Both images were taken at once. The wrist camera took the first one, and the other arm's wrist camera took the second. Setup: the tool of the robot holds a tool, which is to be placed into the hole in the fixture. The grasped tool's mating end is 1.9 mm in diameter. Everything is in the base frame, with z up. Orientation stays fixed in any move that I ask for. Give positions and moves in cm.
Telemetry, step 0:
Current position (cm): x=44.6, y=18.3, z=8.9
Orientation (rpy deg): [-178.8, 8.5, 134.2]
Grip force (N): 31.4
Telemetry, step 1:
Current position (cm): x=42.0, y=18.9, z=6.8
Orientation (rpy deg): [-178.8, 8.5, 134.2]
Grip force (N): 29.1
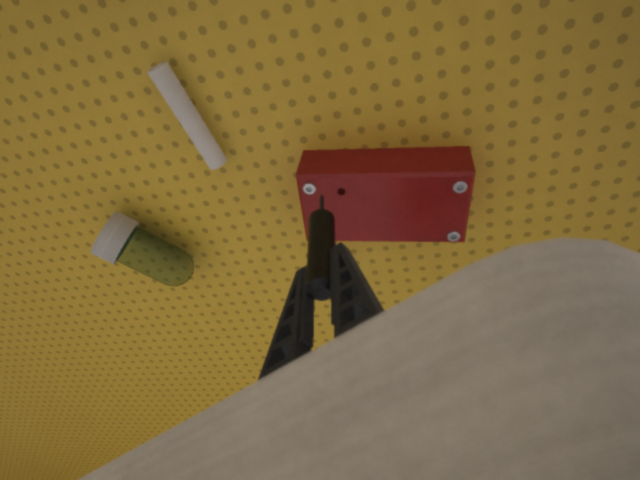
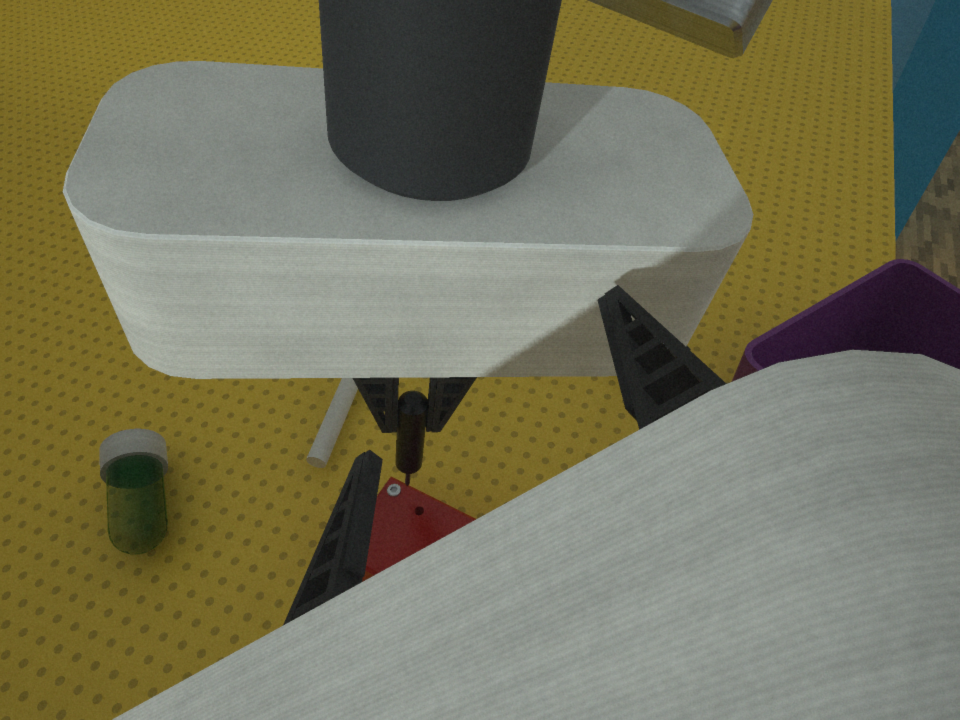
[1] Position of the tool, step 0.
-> x=44.6, y=18.3, z=8.9
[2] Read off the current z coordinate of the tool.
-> 6.8
